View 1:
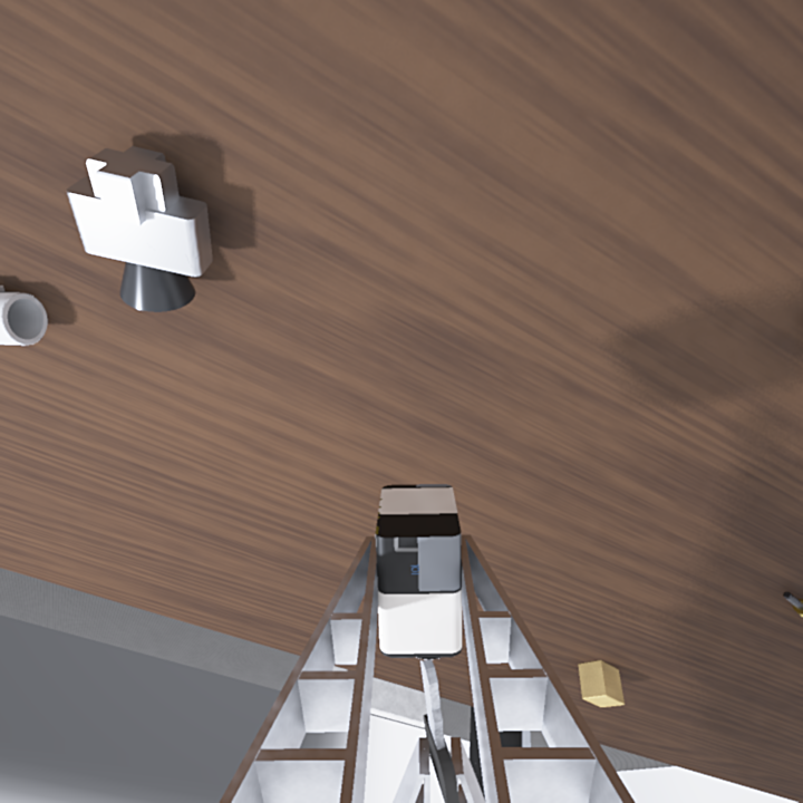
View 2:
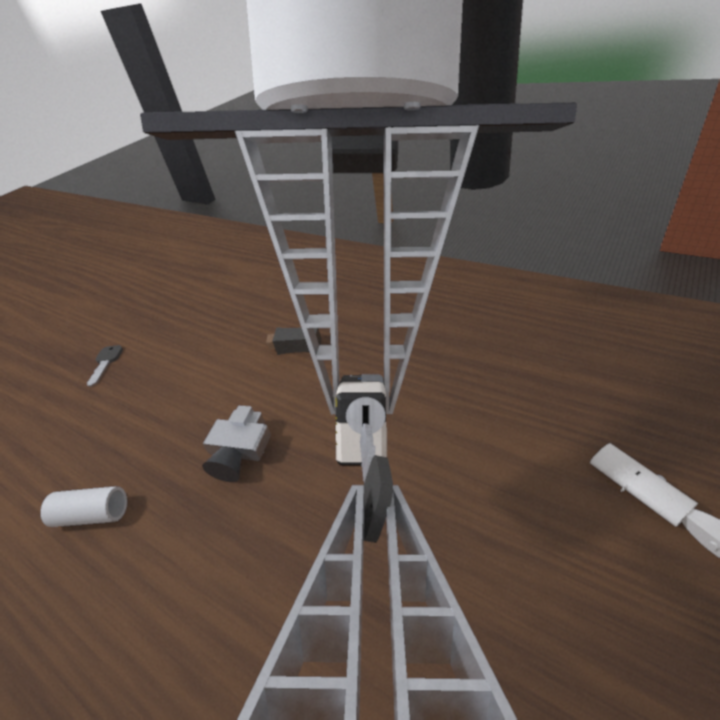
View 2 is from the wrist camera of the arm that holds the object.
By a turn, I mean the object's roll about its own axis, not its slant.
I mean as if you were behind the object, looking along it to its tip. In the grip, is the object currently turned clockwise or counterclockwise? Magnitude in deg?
16.1 deg clockwise
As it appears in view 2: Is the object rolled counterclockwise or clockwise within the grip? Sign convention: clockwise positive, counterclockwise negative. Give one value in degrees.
16.1
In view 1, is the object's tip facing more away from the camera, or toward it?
toward
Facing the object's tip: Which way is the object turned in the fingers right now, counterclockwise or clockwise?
counterclockwise
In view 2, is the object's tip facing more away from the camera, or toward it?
away
